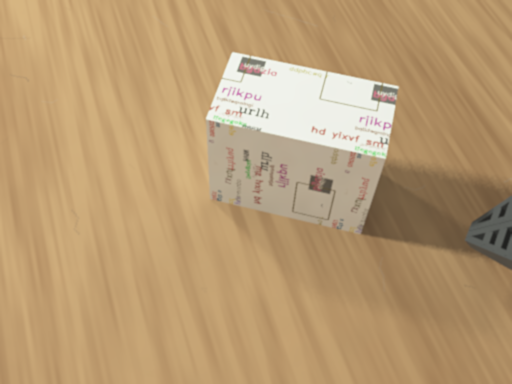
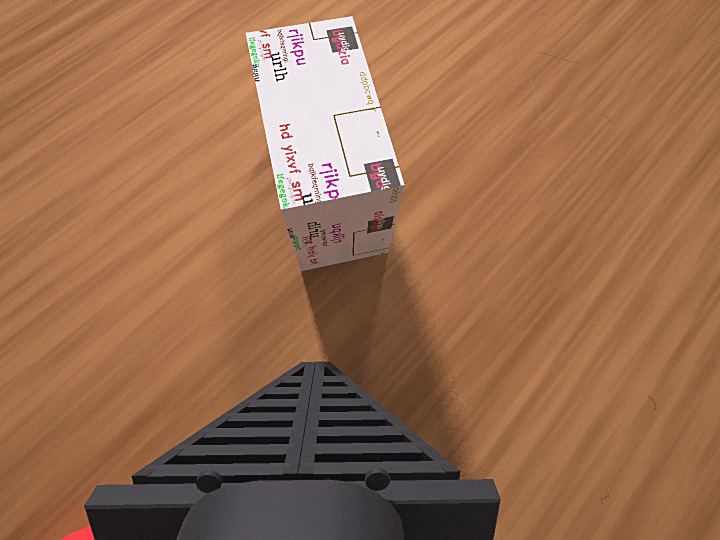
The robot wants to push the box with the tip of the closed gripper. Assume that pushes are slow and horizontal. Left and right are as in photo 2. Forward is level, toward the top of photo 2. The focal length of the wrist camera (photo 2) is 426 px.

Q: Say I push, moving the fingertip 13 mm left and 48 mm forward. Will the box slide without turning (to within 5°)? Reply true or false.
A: false

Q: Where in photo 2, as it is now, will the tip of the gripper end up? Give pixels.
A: (284, 236)

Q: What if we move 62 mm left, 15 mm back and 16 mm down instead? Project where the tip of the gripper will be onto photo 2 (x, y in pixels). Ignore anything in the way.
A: (146, 414)

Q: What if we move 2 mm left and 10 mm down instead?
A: (312, 370)

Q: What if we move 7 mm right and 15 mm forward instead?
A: (338, 323)

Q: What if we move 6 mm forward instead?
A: (316, 348)

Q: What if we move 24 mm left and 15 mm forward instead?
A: (250, 323)

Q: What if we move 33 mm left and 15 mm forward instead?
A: (223, 322)
